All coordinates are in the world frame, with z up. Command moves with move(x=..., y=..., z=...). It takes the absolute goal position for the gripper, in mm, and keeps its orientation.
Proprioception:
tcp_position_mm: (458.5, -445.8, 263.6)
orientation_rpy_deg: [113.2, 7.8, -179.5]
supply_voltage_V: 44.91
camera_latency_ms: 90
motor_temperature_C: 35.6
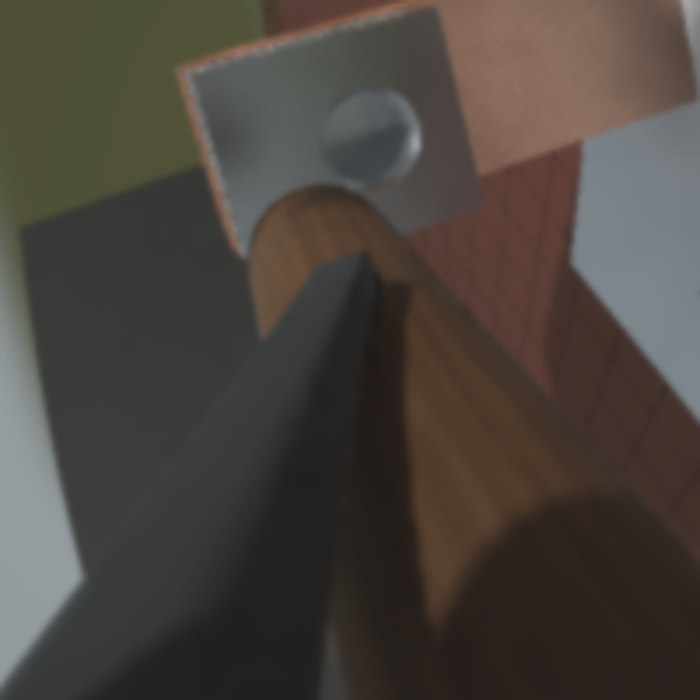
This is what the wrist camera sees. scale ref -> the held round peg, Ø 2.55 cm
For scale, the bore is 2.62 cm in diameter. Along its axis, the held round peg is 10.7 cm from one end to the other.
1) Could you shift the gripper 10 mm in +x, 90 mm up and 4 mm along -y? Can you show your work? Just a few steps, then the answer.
Now at (458.5, -445.8, 263.6)
Move by (10.0, -4.0, 90.0)
x: 458.5 + 10.0 = 468.5
y: -445.8 - 4.0 = -449.8
z: 263.6 + 90.0 = 353.6
So: move(x=468.5, y=-449.8, z=353.6)
